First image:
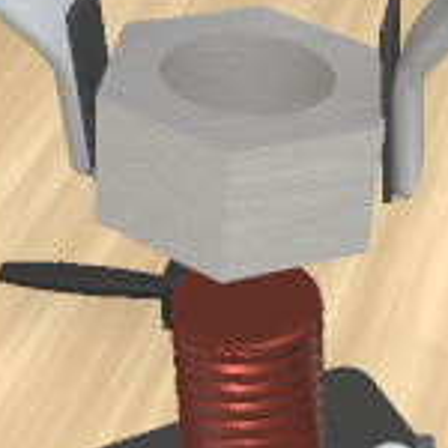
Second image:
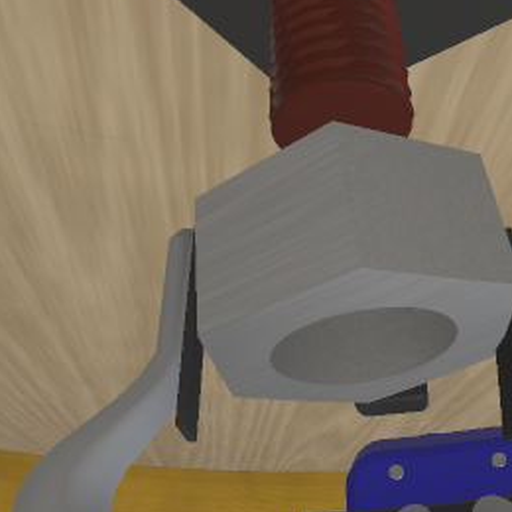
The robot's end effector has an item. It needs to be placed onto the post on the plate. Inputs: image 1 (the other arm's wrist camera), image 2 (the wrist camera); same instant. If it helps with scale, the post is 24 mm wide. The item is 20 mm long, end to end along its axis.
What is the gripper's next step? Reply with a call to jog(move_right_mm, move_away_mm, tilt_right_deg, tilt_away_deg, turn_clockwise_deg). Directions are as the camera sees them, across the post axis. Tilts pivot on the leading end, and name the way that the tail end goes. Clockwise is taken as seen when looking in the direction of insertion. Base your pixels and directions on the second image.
jog(0.8, 1.7, -5, 4, 0)
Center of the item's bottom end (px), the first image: (238, 196)
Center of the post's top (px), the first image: (246, 296)
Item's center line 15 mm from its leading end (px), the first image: (245, 106)
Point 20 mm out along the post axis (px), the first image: (241, 189)
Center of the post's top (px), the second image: (342, 131)
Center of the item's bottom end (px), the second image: (343, 221)
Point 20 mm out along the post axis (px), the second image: (349, 241)
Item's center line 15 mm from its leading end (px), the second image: (358, 313)
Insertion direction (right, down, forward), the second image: [0.00, -0.78, 0.62]
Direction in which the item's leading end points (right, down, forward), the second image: [-0.08, -0.73, 0.68]
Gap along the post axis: 17.6 mm
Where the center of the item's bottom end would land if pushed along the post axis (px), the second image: (337, 124)
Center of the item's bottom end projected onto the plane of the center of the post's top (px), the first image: (242, 289)
